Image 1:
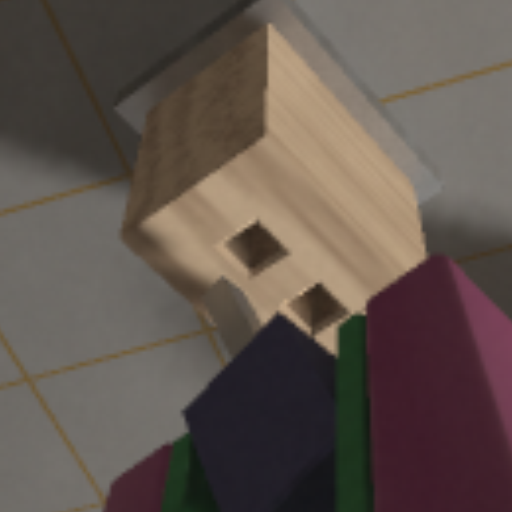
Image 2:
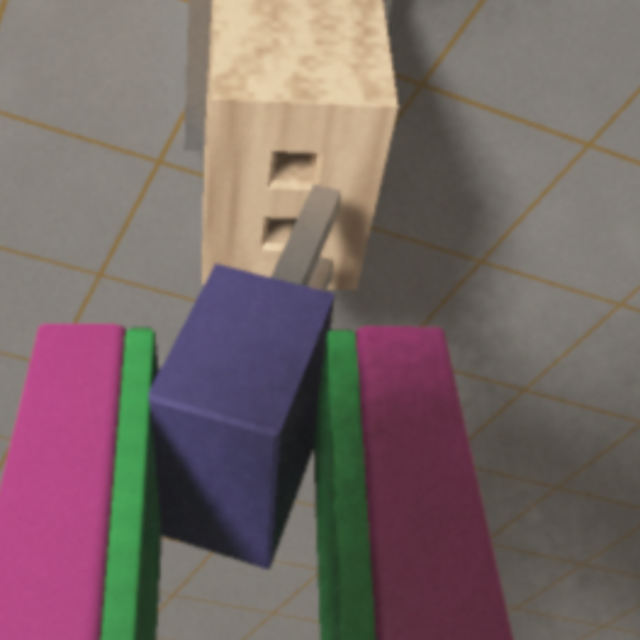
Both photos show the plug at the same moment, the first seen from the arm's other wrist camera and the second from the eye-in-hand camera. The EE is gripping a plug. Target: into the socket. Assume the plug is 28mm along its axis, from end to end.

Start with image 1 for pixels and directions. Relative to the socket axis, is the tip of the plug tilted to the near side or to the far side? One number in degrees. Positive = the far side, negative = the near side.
10

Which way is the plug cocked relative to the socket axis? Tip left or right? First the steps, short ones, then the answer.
Tip at (257, 321)
10 mm back along its center line: (295, 388)
If it were straight, that would be at (254, 411)
The difference has a component of 40.5 px right
At about 13.96 px/mm, that's 40.5 / 13.96 = 2.9 mm
Its tail end leans asin(2.9 / 10) = 17° that way, so its tip points left
Final answer: Left

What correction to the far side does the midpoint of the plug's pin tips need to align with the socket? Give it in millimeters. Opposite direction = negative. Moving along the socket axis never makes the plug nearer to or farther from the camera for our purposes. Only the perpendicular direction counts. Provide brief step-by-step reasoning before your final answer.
Image 1: tip at (257, 321), socket at (284, 280)
Image 2: tip at (322, 233), socket at (290, 203)
Let g be the gap along the axis, d the offset away from image 1's camera, and s the offset to the right in image 1
s ≈ -2.1 mm
In image 1 it looks 3.3 mm out along the axis: 0.61 g + 0.79 d + 0.02 s = 3.3
In image 2 it looks 2.7 mm out along the axis: 0.72 g - 0.47 d - 0.51 s = 2.7
Solving: g = 3.3 mm, d = 1.7 mm
Final answer: -1.7

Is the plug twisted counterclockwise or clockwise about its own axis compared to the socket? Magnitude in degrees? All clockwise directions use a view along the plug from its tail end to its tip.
Counterclockwise, 3°

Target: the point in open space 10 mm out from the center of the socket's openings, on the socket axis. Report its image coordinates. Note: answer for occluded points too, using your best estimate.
(284, 363)

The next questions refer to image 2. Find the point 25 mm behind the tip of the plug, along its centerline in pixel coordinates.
(225, 458)

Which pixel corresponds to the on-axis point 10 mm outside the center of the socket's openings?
(294, 291)

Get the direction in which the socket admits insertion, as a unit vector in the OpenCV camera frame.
[0.00, -0.77, 0.64]

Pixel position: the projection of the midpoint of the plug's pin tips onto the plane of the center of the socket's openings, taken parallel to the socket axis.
(320, 205)

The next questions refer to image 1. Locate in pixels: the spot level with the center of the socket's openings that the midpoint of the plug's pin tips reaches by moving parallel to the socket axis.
(258, 295)
